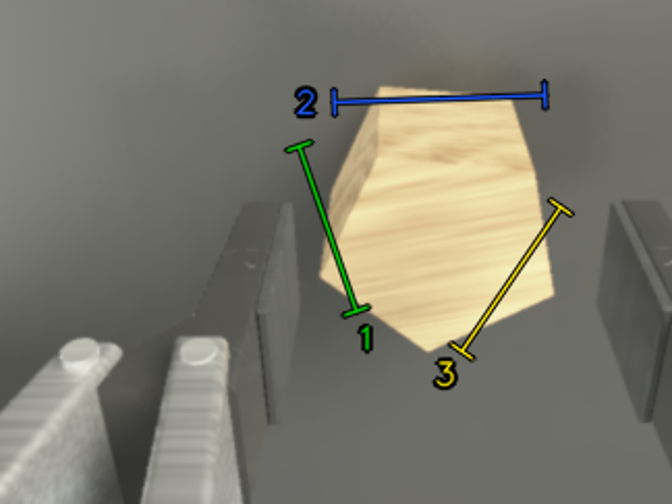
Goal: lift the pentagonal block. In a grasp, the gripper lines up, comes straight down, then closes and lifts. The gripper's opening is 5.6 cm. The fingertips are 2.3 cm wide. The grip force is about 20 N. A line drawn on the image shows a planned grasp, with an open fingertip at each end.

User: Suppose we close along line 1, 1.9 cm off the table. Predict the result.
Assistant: It slips out as the fingers close.
